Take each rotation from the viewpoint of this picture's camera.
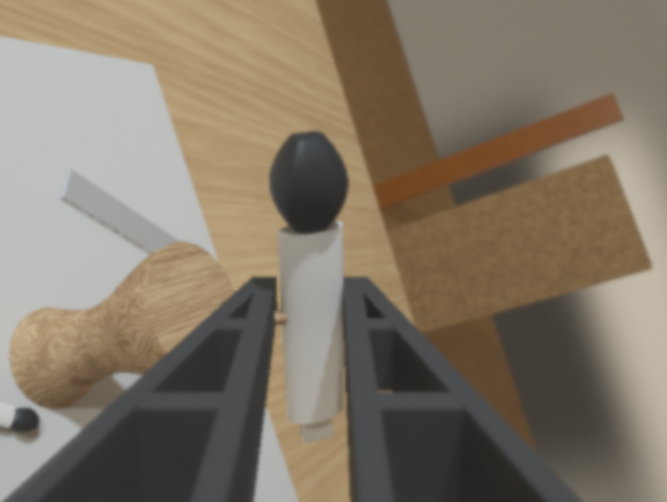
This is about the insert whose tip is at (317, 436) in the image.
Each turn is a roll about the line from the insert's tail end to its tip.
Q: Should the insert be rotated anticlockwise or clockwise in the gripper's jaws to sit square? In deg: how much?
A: 19.7° clockwise

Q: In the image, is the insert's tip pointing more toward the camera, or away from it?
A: Away

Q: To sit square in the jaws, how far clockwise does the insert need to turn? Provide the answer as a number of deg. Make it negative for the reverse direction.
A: 19.7
